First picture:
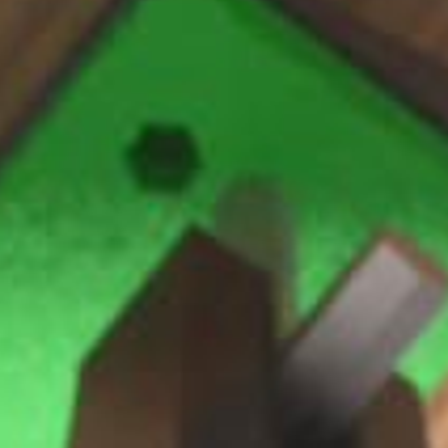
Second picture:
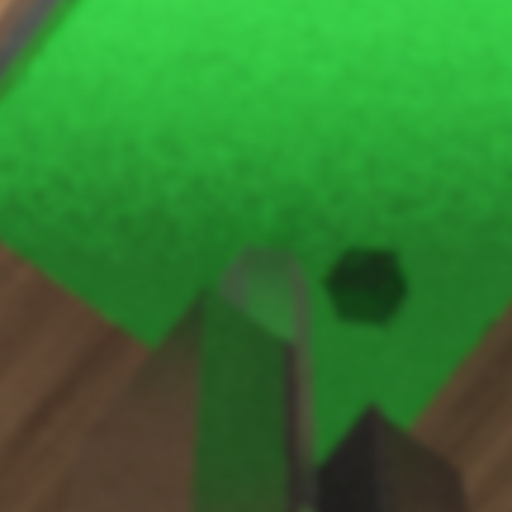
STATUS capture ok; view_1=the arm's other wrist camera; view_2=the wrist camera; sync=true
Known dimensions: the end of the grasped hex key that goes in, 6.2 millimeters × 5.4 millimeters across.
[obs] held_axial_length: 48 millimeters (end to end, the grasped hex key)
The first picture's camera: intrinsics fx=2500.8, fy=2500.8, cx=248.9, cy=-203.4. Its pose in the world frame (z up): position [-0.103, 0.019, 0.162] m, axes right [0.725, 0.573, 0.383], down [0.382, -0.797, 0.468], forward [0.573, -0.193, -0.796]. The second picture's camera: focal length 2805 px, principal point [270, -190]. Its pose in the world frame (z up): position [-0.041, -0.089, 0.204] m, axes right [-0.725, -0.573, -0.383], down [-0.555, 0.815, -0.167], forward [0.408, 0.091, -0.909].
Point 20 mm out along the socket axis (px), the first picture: [143, 249]
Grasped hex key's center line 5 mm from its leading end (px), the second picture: [264, 307]
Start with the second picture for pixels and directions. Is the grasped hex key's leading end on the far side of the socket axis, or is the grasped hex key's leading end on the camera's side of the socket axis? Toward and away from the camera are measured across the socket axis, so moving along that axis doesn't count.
Camera's side
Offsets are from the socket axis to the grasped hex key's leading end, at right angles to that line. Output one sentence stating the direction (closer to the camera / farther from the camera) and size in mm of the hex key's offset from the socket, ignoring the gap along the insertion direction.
The hex key is 3.3 mm closer to the camera.
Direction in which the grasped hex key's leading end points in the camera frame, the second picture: [0.00, -0.17, 0.98]
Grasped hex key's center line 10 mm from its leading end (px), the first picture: [254, 250]
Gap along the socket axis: 4.4 mm
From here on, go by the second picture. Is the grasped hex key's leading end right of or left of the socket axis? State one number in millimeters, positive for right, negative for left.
-7.0
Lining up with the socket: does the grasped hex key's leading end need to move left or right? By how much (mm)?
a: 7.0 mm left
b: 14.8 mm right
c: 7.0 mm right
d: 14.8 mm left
c
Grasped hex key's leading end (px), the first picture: [254, 205]
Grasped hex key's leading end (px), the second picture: [264, 282]
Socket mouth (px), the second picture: [366, 289]
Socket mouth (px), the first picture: [163, 159]
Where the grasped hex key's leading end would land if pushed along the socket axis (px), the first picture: [256, 186]
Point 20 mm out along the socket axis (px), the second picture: [388, 394]
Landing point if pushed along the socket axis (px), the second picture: [262, 261]
